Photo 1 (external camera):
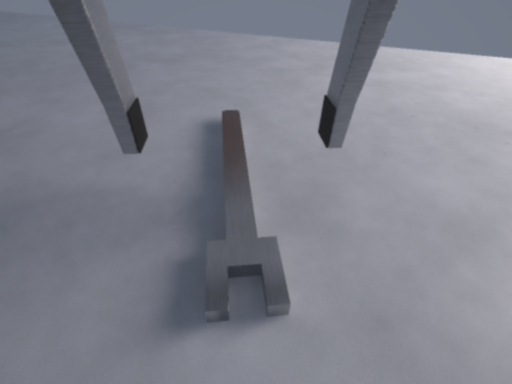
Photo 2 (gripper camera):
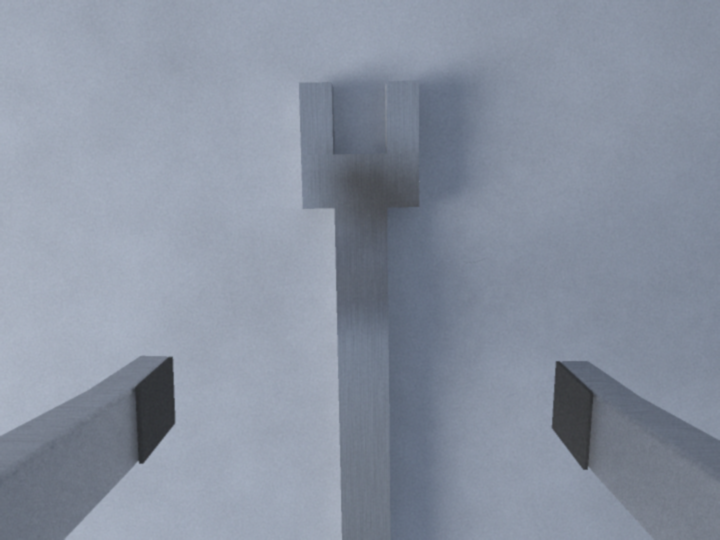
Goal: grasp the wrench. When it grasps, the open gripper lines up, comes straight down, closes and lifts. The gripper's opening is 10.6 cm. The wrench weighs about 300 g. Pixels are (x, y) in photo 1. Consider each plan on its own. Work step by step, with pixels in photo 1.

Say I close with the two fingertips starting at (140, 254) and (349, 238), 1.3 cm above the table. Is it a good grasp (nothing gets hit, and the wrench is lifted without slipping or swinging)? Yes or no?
Way in: clear.
Between the pads: nothing. They close 0.3 cm short of it.
Answer: No

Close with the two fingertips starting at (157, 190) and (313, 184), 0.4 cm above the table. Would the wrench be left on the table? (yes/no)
Way in: clear.
The fingers overlap it by 0.5 cm from their tips.
Width at the pads: 1.6 cm
Once gripped, the pads press on it head-on.
Weight: about 300 g
Center of mass: (236, 184), 0.3 cm horizontally from the middle of where it's gripped
The pads can hold that.
Answer: no

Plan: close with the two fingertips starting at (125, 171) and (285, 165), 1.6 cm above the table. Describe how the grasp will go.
Way in: clear.
Between the pads: nothing. They close 0.6 cm short of it.
Answer: The fingers miss it, and close on air.

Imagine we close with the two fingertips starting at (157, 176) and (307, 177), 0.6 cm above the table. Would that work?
Way in: clear.
The fingers overlap it by 0.4 cm from their tips.
Width at the pads: 1.8 cm
Once gripped, the pads press on it head-on.
Weight: about 300 g
Center of mass: (236, 184), 0.8 cm horizontally from the middle of where it's gripped
The pads can hold that.
Answer: Yes

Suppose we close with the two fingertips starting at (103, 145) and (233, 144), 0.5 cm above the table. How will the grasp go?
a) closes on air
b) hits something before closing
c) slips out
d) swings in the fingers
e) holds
Way in: a finger hits the wrench at (234, 145).
Answer: b

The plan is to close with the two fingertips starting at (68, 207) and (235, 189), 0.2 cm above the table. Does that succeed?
Way in: a finger hits the wrench at (239, 189).
Answer: No
